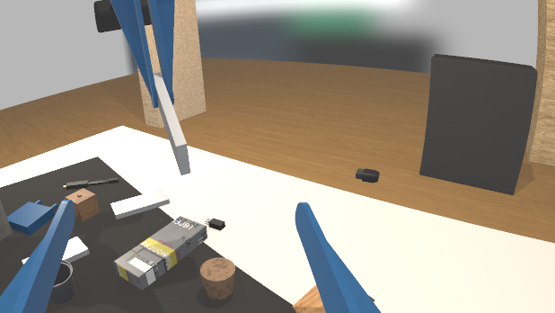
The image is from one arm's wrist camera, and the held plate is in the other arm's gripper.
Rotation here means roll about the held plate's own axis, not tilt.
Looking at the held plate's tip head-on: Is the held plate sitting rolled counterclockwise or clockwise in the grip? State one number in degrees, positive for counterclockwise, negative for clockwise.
7
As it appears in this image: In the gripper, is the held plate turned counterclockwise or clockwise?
counterclockwise
